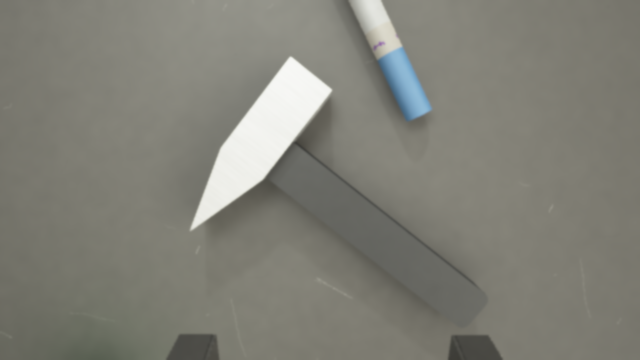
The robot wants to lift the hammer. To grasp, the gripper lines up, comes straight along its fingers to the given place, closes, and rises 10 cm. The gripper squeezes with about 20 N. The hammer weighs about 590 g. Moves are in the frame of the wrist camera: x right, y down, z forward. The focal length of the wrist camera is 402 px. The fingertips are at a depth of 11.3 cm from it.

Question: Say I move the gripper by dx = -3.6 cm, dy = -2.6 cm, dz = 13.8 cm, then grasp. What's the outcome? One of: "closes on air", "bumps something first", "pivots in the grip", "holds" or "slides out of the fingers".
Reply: bumps something first

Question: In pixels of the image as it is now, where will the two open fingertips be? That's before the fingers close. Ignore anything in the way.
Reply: (216, 213) and (320, 213)

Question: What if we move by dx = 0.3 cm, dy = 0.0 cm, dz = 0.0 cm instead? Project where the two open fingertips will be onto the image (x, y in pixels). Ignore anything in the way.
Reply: (230, 347) and (461, 348)

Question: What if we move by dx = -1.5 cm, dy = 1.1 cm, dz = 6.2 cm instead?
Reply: (218, 314) and (368, 315)

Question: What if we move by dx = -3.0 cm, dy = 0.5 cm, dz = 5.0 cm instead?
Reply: (175, 308) and (335, 309)
